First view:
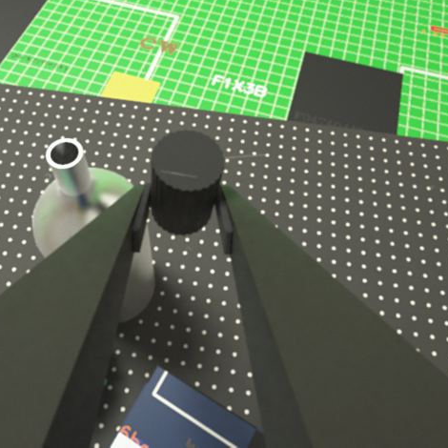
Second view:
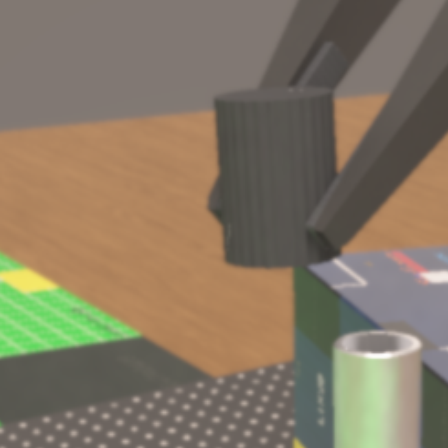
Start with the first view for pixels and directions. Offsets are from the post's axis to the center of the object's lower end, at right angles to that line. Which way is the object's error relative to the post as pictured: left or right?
Right

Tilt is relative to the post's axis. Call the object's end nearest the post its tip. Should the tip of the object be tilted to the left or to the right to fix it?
The tip should be tilted to the right.

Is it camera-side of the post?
Yes.
